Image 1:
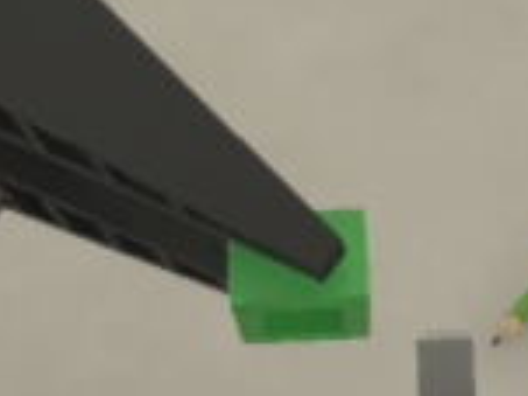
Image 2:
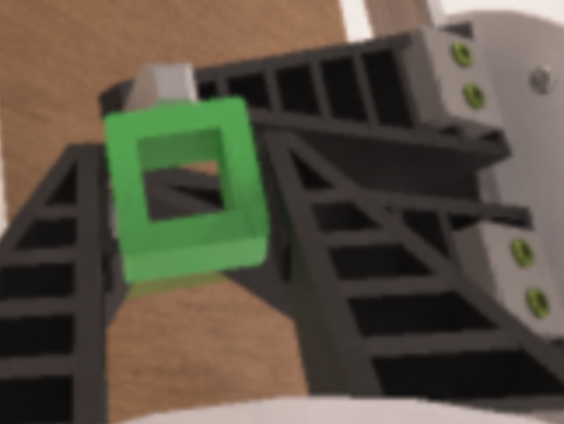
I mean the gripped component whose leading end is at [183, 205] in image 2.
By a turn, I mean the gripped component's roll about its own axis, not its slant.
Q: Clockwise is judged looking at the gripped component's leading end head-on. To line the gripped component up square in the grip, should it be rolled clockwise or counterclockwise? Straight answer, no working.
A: counterclockwise
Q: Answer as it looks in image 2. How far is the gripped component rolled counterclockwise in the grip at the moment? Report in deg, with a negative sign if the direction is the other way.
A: 5
